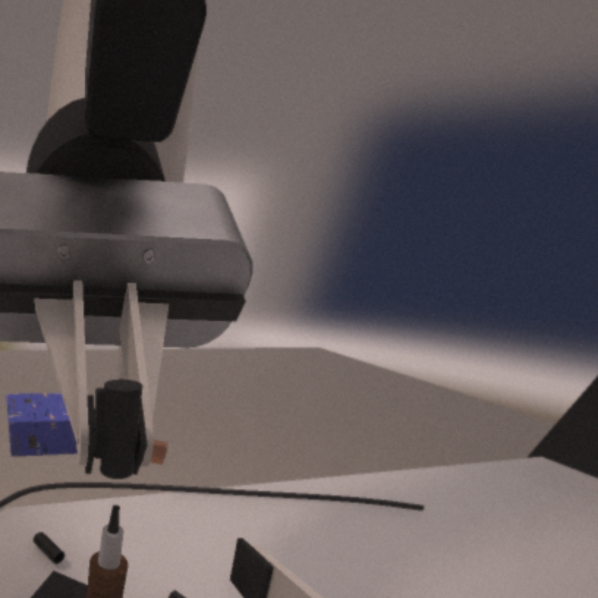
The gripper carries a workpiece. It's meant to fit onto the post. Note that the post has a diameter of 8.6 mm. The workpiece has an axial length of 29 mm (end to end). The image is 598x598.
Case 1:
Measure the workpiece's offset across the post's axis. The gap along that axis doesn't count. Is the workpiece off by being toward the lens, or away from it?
Away from the lens, 6.7 mm.
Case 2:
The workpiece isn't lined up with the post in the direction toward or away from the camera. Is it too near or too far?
Too far
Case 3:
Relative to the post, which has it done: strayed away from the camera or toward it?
away
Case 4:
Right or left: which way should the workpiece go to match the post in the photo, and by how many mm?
Right, 1.4 mm
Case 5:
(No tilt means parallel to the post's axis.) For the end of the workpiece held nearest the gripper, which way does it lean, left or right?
left
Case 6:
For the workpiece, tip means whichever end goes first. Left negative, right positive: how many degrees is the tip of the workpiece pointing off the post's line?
2°
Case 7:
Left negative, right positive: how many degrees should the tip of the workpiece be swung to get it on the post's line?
-2°
